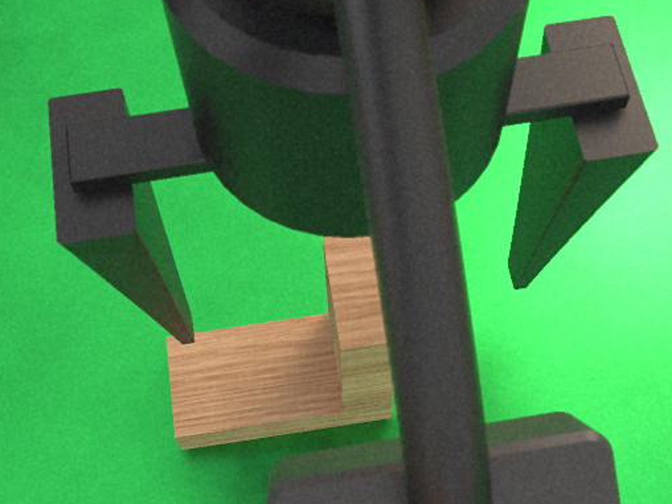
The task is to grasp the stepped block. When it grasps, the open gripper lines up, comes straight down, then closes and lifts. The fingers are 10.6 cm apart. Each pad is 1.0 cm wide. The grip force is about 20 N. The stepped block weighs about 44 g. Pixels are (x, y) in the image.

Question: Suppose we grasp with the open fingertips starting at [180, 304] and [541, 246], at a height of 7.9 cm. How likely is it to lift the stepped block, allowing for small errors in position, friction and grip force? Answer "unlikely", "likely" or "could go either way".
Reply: unlikely
